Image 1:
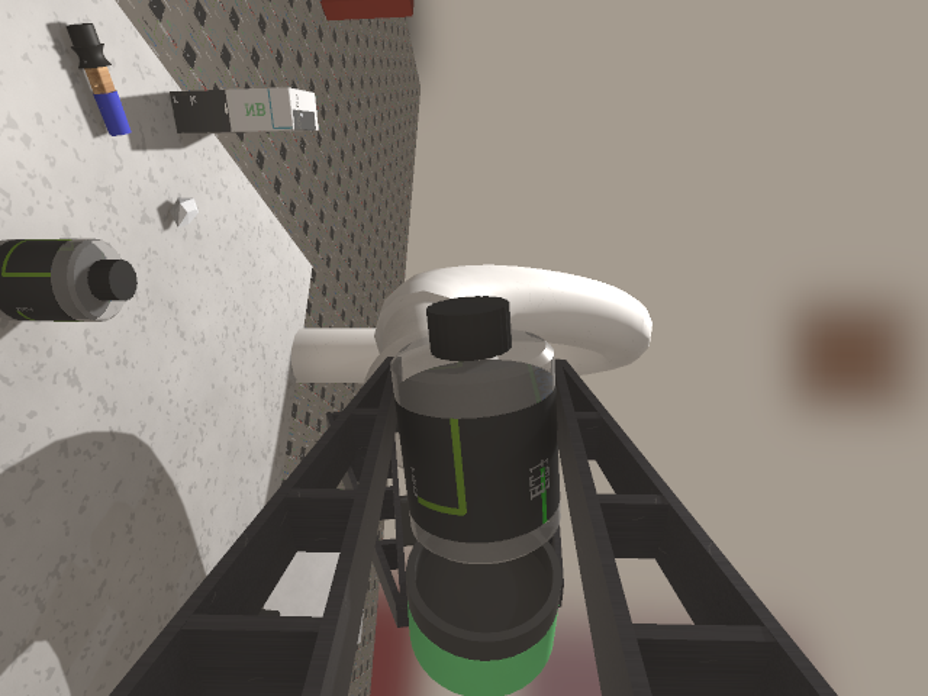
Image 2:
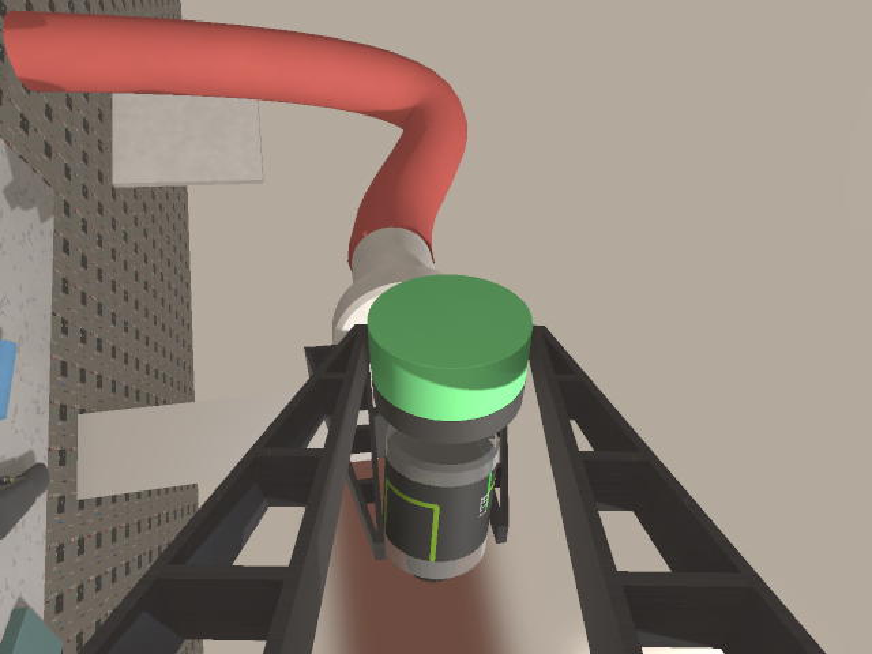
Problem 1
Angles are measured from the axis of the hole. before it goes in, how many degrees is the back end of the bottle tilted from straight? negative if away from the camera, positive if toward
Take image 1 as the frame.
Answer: -12.8°
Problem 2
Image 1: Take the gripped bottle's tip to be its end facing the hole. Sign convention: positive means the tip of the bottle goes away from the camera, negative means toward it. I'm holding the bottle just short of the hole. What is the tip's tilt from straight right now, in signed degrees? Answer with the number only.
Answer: -12.8
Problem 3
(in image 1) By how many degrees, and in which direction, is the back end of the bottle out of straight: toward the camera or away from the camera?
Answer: 12.8°, away from the camera
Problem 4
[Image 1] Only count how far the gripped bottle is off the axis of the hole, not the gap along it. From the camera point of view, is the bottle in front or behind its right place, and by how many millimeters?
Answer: In front, 6.6 mm
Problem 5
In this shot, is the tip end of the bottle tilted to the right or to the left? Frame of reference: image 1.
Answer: It's tilted to the right.
